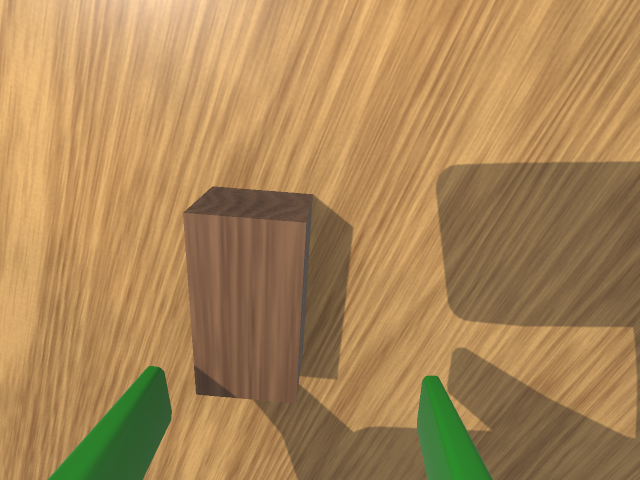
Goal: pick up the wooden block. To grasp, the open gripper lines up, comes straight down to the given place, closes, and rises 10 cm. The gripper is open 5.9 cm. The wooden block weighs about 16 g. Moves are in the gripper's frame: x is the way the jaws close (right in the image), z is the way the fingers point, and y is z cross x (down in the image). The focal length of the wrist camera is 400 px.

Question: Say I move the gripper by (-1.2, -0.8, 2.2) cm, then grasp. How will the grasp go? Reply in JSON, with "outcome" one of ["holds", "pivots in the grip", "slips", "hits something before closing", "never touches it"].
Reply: {"outcome": "holds"}

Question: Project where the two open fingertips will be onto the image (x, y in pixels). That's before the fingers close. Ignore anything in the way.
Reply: (155, 312) and (365, 317)
